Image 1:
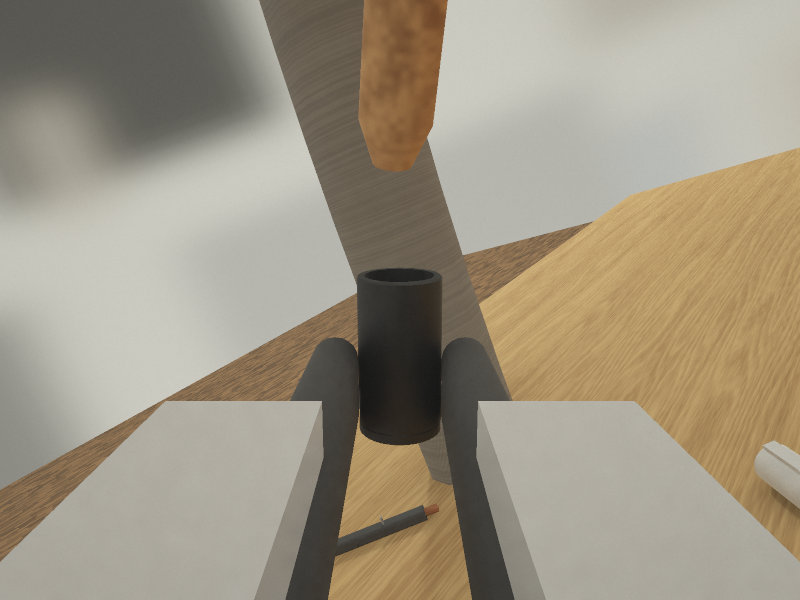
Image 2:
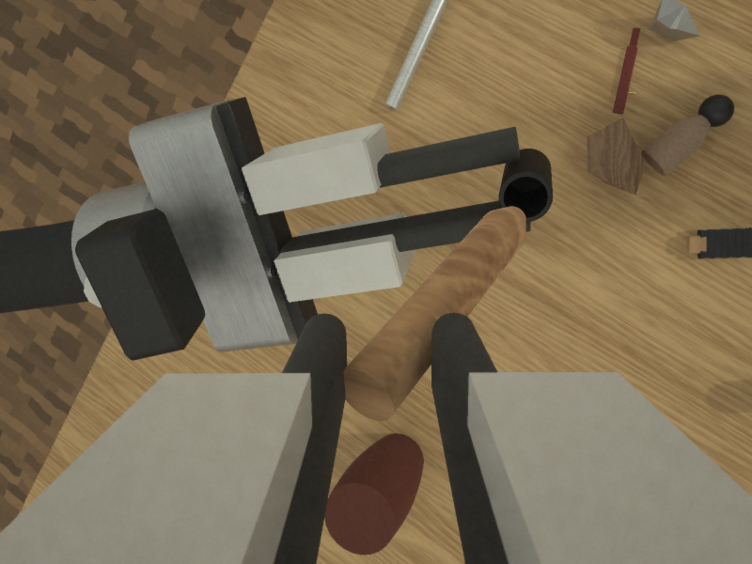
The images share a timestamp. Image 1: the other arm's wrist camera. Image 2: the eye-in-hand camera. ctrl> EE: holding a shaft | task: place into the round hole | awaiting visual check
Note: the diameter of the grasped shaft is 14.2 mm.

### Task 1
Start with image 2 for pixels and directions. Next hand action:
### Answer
Swing the shaft's tail end 19° right and 10° toward the camera, pivoting on its leading end. Shift the shaft 0.0031 m right and 0.0006 m away from the camera. Then slide it straight in.
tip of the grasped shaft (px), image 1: (392, 163)
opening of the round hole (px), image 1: (399, 275)
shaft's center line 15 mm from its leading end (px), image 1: (398, 85)
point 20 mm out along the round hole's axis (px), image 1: (399, 177)
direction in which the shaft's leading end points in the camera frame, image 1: [-0.09, 0.83, 0.55]
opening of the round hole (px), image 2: (525, 197)
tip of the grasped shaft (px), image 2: (513, 217)
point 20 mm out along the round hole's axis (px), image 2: (524, 217)
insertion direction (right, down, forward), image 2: [0.25, -0.43, 0.87]
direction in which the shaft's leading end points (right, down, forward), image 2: [0.54, -0.53, 0.66]
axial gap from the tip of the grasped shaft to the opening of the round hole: 0.0229 m
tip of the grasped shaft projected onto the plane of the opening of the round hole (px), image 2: (516, 195)
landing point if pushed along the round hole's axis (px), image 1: (393, 277)
